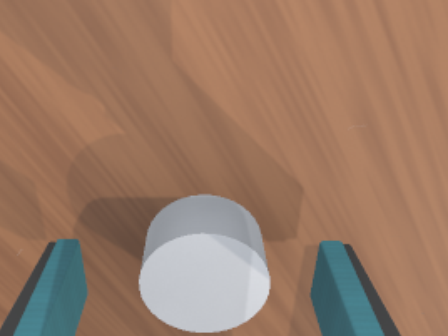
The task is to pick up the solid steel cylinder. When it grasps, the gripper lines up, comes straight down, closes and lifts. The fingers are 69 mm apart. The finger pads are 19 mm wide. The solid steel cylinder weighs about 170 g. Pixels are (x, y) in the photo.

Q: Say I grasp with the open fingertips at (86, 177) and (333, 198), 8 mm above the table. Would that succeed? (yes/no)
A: no
